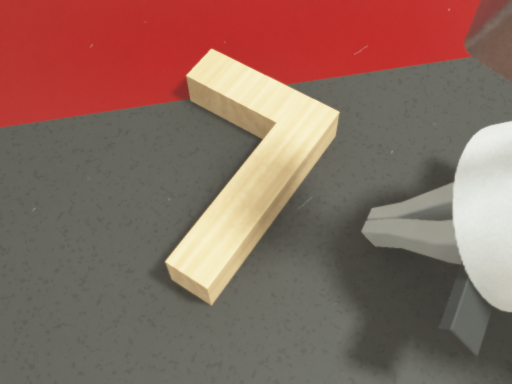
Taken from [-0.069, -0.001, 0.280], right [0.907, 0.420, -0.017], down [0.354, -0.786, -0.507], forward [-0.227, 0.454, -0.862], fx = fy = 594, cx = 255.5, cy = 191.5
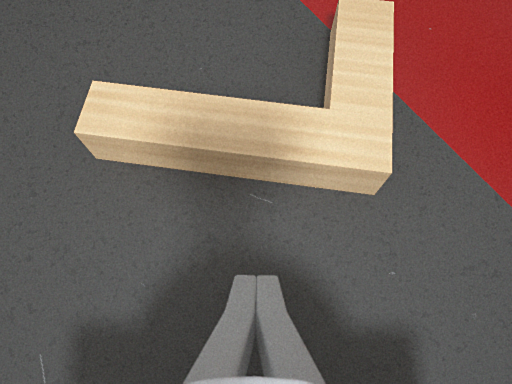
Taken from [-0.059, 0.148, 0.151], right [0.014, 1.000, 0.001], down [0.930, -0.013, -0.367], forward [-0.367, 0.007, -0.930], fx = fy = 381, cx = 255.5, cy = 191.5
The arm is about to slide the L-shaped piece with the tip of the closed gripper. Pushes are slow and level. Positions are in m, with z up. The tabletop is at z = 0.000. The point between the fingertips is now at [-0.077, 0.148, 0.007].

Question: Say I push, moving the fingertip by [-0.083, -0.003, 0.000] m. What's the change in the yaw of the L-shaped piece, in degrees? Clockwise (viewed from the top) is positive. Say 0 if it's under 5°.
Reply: 14
